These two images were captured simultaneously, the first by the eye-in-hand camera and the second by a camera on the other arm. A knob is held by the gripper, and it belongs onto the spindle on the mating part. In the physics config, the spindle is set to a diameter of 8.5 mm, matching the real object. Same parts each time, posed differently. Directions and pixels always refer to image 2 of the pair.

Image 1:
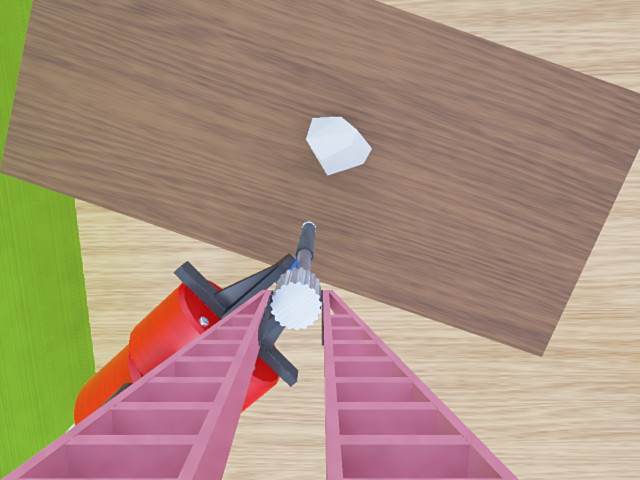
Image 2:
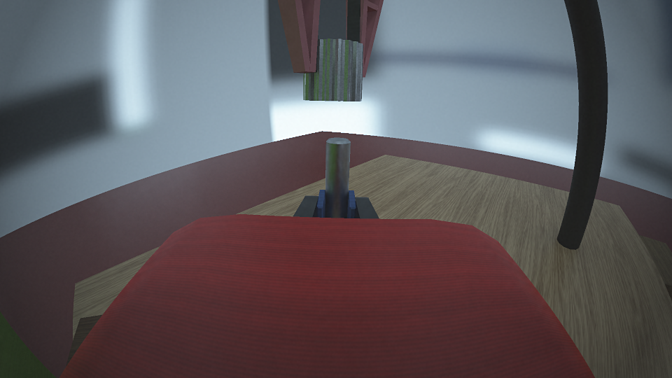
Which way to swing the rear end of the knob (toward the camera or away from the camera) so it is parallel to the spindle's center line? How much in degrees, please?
0°
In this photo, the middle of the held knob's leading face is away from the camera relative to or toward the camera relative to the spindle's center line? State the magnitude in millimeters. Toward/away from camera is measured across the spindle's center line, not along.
away, 2.5 mm
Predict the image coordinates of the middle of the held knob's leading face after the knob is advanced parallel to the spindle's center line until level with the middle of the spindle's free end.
(331, 137)
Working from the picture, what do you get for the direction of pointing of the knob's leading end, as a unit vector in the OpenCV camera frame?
[-0.03, 0.93, 0.37]

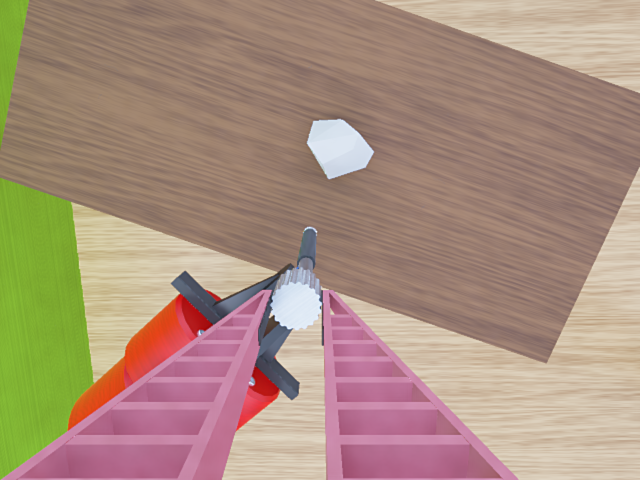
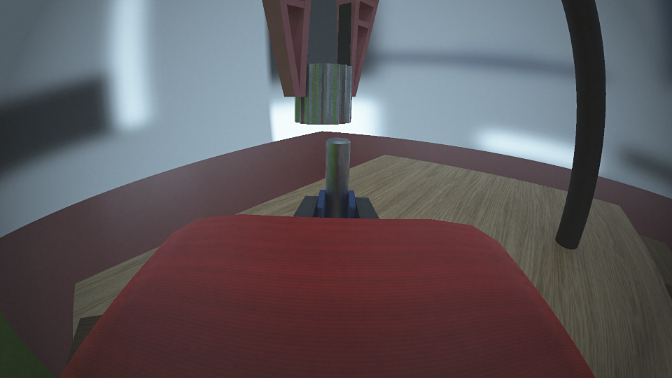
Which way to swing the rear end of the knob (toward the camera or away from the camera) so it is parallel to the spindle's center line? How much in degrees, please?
0°
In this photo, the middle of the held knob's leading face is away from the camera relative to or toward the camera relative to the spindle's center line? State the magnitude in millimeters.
away, 4.1 mm
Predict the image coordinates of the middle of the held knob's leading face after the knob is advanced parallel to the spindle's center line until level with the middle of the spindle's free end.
(322, 137)
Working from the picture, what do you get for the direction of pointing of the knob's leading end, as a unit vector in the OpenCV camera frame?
[-0.03, 0.93, 0.37]
